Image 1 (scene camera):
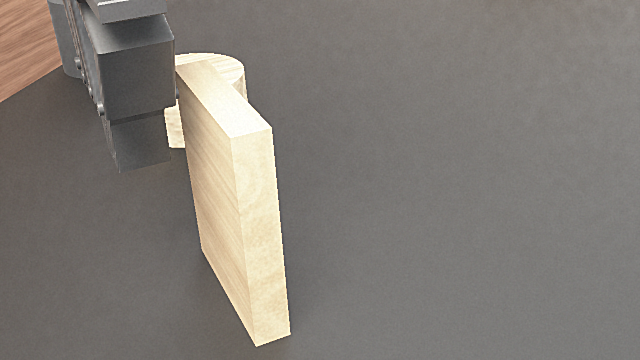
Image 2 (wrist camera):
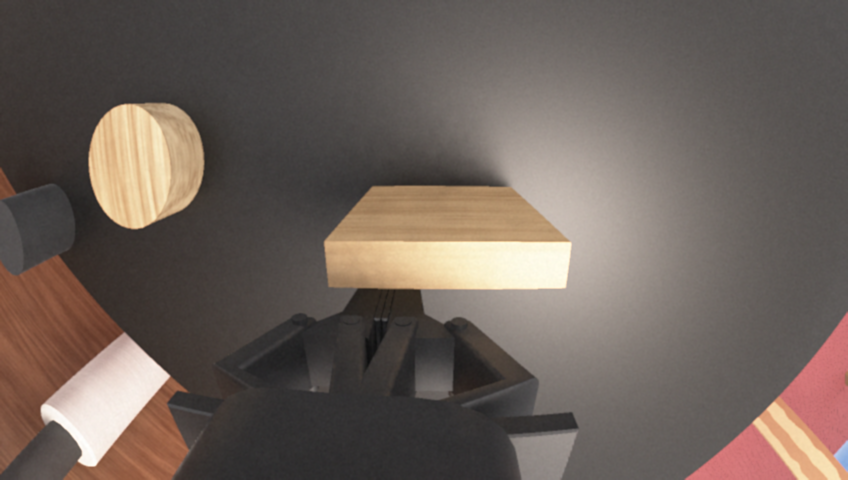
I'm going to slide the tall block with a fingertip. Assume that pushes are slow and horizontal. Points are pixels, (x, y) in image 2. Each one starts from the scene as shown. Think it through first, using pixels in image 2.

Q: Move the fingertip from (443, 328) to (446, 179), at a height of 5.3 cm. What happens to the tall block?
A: Center of mass: (444, 223)
The push is 5.3 cm up, and the edge of the base is 0.7 cm past the center of mass.
Tipping takes table friction over about 0.1, and most tables have more.
Answer: It starts to tip over.

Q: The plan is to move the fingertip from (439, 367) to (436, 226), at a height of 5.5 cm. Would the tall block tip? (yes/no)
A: Center of mass: (444, 223)
The push is 5.5 cm up, and the edge of the base is 0.7 cm past the center of mass.
Tipping takes table friction over about 0.1, and most tables have more.
Answer: yes
